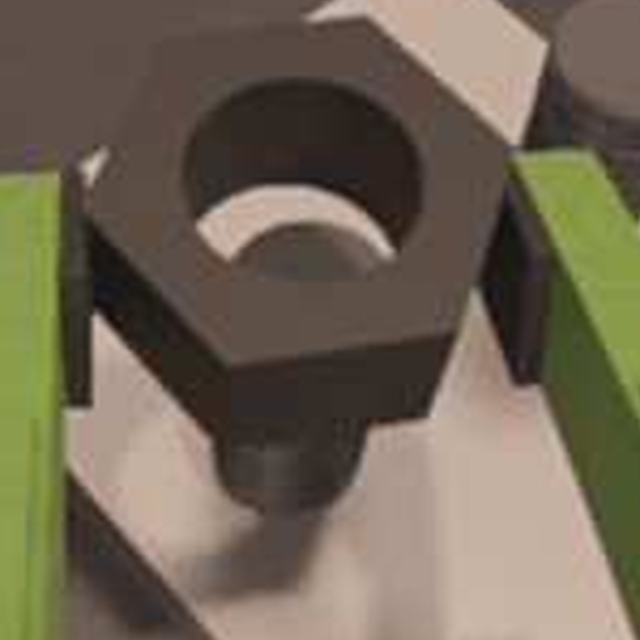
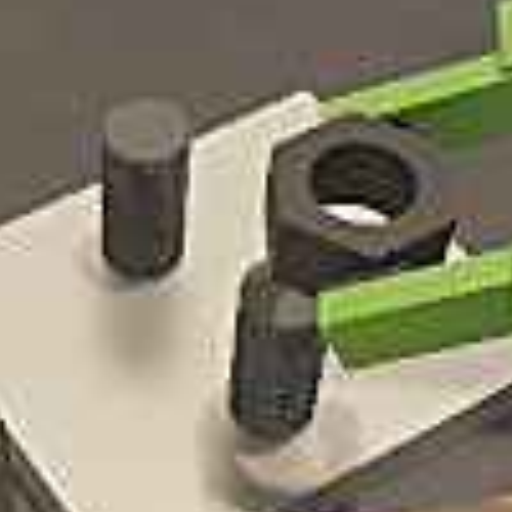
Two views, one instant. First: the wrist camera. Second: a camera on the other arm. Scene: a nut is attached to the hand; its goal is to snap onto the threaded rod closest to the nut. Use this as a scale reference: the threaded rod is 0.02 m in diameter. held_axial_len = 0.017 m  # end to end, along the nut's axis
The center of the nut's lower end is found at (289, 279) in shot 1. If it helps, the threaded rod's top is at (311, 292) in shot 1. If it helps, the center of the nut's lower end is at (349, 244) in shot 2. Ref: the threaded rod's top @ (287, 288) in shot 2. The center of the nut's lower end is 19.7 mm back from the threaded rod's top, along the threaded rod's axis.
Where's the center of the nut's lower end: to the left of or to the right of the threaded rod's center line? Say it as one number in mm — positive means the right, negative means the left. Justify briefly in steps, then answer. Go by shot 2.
Leading end at (349, 244), threaded rod at (287, 288)
Gap along the axis ≈ 19.7 mm
Pushed straight on, it lands at (337, 310)
Its miss has a component of 52.5 px to the right
Scale that way ≈ 5.0 px/mm
Offset = 52.5 / 5.0 = 10.5 mm
Answer: 10.5

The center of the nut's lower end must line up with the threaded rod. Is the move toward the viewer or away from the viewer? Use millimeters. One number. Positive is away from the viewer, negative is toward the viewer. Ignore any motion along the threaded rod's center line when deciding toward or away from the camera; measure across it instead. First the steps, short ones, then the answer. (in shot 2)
Shot 2: leading end at (349, 244), threaded rod at (287, 288)
Shot 1: leading end at (289, 279), threaded rod at (311, 292)
Let g be the gap along the axis, d the offset away from shot 2's camera, and s the offset to the right in shot 2
s ≈ 10.5 mm
In shot 2 it looks 10.0 mm out along the axis: 0.65 g + 0.76 d - 0.02 s = 10.0
In shot 1 it looks -2.2 mm across the axis (right is positive): 0.99 d + 0.11 s = -2.2
Solving: g = 19.7 mm, d = -3.4 mm
Answer: 3.4

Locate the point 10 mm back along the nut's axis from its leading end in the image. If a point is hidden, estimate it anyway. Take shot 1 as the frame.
(297, 221)

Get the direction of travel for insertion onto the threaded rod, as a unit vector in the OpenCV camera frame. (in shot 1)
[0.06, 0.55, 0.83]

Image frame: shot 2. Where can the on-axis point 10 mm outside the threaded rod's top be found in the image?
(292, 256)

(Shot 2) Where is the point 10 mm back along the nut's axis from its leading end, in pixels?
(357, 208)

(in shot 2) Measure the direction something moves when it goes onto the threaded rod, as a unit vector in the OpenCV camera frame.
[-0.03, 0.56, 0.83]

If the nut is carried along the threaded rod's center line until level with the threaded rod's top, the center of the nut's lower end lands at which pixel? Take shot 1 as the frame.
(276, 379)
